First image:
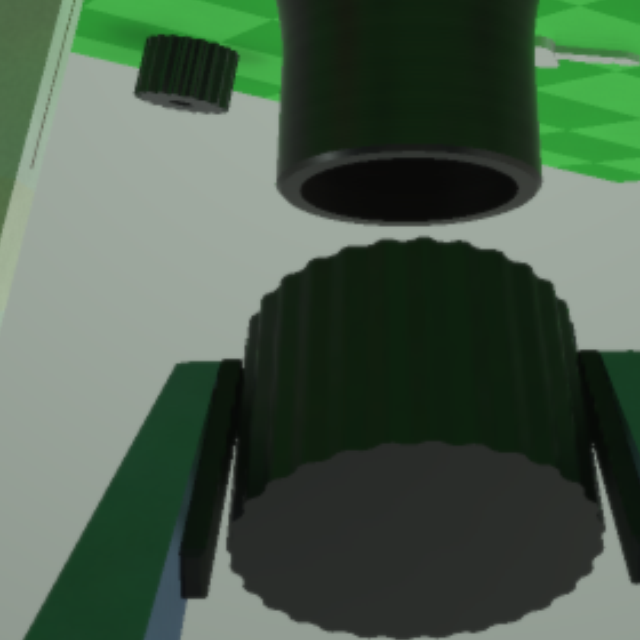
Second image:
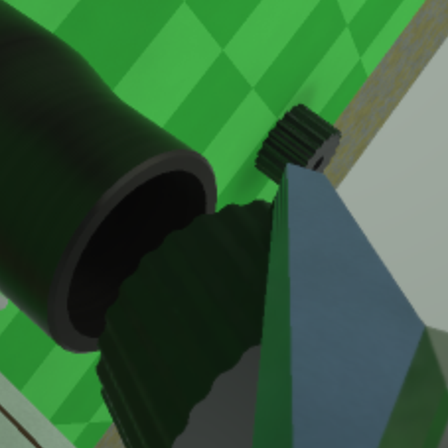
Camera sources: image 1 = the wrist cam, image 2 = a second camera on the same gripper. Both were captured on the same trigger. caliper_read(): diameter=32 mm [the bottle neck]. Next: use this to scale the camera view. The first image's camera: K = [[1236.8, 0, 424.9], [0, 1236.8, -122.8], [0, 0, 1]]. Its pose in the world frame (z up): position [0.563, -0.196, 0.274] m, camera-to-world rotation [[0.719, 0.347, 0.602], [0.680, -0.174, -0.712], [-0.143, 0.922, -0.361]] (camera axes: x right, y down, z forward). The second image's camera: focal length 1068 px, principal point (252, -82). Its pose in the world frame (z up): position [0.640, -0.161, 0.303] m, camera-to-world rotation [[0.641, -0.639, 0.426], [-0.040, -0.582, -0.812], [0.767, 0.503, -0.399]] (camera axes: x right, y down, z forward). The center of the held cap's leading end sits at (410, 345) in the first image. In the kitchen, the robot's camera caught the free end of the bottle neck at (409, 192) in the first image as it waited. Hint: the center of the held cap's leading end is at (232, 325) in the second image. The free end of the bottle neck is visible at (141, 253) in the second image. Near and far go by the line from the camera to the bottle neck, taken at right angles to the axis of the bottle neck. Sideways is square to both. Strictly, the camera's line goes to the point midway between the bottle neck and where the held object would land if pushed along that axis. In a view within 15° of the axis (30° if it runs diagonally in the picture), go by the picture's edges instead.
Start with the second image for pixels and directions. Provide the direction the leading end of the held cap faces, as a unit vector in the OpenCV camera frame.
[-0.42, -0.28, 0.86]
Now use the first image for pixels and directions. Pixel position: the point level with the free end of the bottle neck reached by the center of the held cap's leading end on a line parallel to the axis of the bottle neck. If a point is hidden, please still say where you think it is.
(409, 192)
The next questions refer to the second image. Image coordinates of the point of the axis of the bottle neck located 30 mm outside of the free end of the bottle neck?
(304, 383)
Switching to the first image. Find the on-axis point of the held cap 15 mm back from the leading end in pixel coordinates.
(414, 473)
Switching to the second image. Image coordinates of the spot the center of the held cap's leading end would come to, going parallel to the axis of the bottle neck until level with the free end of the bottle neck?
(141, 253)
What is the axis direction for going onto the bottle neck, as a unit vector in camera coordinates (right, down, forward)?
[-0.74, -0.36, 0.57]
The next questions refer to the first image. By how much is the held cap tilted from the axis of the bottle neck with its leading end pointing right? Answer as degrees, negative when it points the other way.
-1
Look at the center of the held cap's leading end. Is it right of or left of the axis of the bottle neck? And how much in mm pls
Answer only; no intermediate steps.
0.0 mm
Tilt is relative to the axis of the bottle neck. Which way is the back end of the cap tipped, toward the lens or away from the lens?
Toward the lens
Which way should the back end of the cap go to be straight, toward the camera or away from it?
Away from the camera, by 25°.
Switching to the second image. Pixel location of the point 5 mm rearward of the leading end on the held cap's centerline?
(248, 349)
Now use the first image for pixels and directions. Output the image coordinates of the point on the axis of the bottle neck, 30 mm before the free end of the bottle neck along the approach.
(411, 467)
